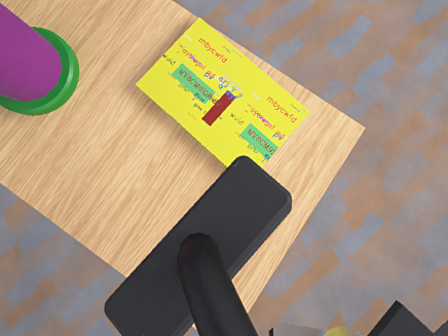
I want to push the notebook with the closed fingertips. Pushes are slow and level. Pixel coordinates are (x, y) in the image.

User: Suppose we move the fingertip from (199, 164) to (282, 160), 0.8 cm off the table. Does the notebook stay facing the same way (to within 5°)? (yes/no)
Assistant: no

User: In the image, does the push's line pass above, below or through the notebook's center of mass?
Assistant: Below it

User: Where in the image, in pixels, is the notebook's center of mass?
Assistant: (222, 99)
